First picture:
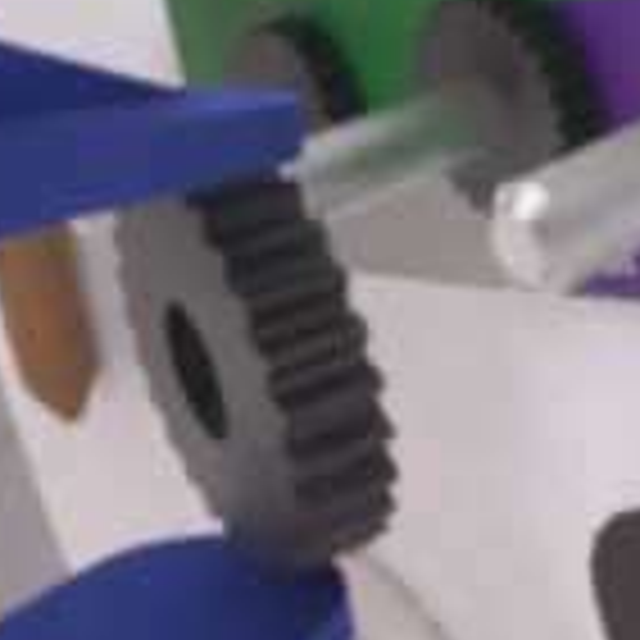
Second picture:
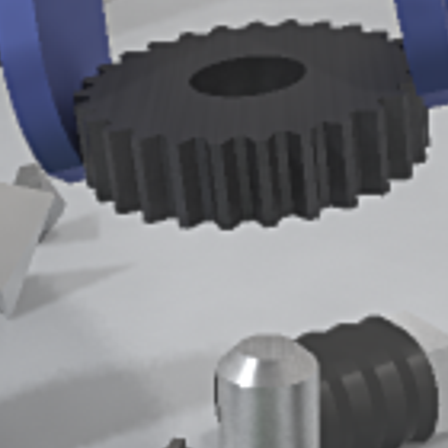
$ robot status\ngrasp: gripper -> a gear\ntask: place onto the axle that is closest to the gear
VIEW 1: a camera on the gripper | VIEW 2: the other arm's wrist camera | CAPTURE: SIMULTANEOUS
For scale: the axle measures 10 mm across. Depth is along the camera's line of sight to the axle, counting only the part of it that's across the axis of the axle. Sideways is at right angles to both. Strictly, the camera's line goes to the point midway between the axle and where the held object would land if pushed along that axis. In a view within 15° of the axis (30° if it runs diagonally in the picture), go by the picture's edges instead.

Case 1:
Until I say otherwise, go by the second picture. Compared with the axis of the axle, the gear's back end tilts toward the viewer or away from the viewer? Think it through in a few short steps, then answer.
Leading end at (256,154)
10 mm back along its center line: (245,51)
If it were straight, that would be at (254,47)
The difference has a component of 2.4 px toward the viewer
At about 2.59 px/mm, that's 2.4 / 2.59 = 0.9 mm
Its back end leans asin(0.9 / 10) = 5° that way, so its leading end points away from the viewer
So: toward
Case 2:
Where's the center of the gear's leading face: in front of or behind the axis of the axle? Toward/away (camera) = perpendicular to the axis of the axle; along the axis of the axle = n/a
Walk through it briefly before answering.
The second picture: leading end at (256,154), axle at (266,346)
The first picture: leading end at (284,340), axle at (516,247)
Let g be the gap along the axis, d the offset away from the second picture's camera, and s the offset to the right in the second picture
s ≈ -0.6 mm
In the second picture it looks 17.6 mm out along the axis: 0.9 g + 0.43 d = 17.6
In the first picture it looks 19.1 mm out along the axis: 0.82 g - 0.55 d + 0.17 s = 19.1
Solving: g = 21.2 mm, d = -3.4 mm
So: in front
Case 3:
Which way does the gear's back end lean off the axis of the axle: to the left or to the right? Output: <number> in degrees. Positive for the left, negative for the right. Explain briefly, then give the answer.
Leading end at (256,154)
10 mm back along its center line: (245,51)
If it were straight, that would be at (254,47)
The difference has a component of 8.9 px to the left
At about 11.21 px/mm, that's 8.9 / 11.21 = 0.8 mm
Its back end leans asin(0.8 / 10) = 5° that way, so its leading end points to the right
So: +5
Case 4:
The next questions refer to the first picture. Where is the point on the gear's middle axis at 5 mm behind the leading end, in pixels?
(226,361)
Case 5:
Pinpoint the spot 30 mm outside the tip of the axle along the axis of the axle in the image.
(210,403)
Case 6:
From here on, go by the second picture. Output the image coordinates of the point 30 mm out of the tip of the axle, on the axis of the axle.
(260,50)
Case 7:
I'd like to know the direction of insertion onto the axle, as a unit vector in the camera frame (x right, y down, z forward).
[0.03, 0.94, 0.33]
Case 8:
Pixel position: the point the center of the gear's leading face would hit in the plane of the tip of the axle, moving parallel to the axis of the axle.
(261,362)
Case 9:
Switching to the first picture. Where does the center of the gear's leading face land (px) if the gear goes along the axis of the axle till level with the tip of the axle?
(488,240)
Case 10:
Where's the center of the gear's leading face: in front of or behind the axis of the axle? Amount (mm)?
behind, 3.2 mm
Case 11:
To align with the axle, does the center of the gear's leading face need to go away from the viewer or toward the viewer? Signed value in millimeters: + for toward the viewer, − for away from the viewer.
+3.2
